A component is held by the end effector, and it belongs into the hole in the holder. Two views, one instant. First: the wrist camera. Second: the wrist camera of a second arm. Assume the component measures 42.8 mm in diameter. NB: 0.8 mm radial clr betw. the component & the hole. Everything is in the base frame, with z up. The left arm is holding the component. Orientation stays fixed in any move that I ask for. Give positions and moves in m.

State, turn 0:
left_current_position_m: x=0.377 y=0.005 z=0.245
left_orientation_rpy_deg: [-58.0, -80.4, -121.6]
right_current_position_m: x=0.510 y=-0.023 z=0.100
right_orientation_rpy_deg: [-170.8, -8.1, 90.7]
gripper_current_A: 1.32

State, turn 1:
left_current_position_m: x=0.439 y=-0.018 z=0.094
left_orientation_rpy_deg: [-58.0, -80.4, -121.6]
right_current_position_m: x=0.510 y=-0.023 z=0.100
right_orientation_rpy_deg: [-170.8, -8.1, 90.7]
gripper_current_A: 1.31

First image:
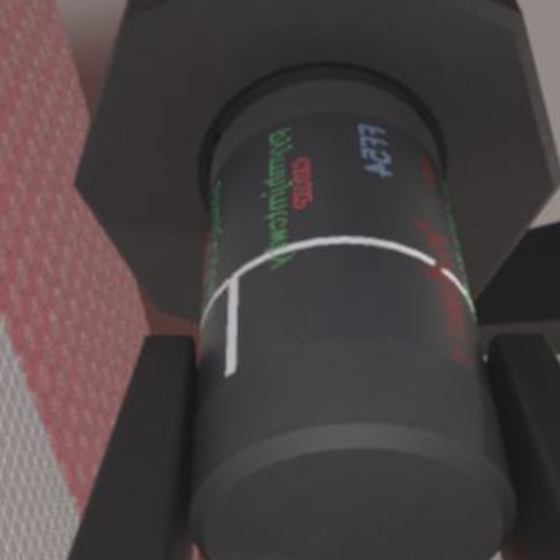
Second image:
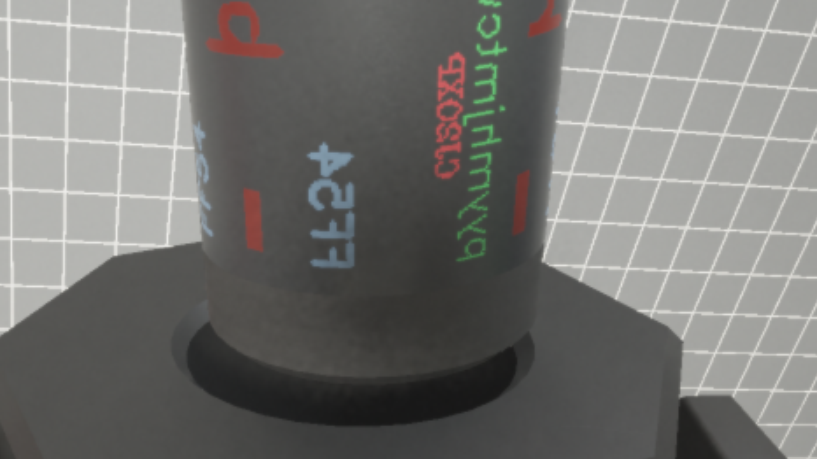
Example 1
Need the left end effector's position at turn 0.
x=0.377 y=0.005 z=0.245
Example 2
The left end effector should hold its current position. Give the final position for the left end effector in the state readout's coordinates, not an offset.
x=0.439 y=-0.018 z=0.094
